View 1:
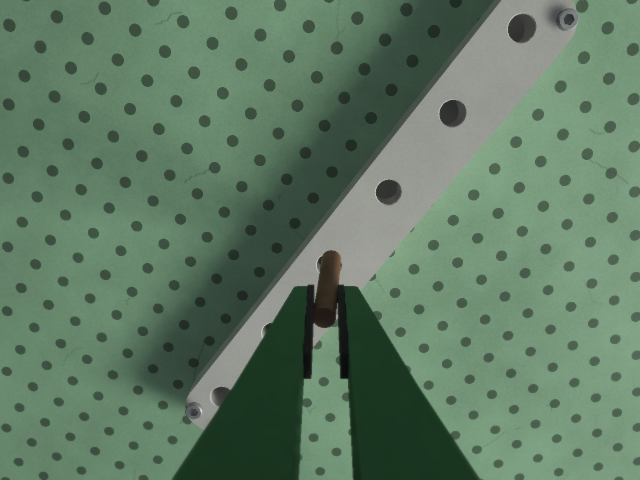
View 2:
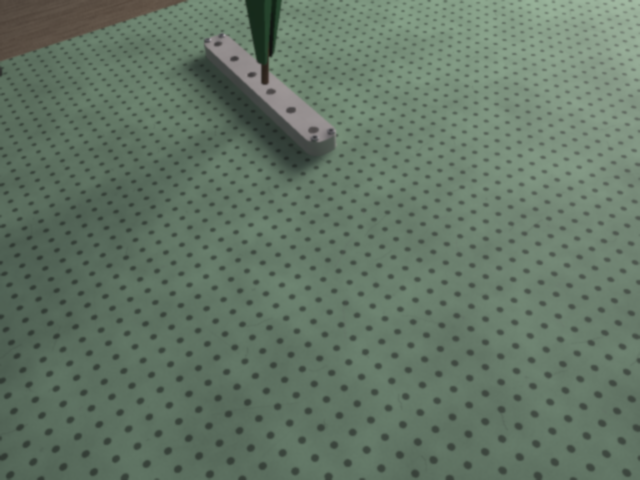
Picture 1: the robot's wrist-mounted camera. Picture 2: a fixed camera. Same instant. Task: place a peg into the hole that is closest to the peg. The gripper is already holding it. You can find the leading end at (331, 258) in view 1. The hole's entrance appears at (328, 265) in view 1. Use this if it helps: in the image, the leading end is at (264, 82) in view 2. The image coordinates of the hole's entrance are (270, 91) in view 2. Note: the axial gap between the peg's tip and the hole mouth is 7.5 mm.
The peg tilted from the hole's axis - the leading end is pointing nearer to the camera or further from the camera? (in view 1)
Nearer

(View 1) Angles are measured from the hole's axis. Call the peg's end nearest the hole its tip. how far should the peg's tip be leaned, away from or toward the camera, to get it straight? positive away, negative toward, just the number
+8°

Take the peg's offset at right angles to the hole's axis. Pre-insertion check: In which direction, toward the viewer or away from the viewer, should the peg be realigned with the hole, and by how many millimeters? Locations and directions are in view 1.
Away from the viewer, 5 mm

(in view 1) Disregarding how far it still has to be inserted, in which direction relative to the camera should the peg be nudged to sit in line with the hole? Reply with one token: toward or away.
away

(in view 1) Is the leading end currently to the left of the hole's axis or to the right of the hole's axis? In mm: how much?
Right, 1 mm

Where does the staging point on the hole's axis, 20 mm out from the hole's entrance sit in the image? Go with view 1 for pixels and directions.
(329, 283)

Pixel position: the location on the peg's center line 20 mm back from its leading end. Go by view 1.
(328, 285)

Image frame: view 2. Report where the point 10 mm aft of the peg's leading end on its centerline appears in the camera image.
(264, 72)

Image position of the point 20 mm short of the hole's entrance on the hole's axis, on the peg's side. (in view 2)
(268, 70)

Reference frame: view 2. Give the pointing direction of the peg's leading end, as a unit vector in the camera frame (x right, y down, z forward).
[-0.07, 0.62, 0.78]

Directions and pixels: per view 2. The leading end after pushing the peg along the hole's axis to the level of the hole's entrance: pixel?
(265, 90)

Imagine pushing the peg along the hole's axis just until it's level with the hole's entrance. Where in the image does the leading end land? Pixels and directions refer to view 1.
(331, 252)
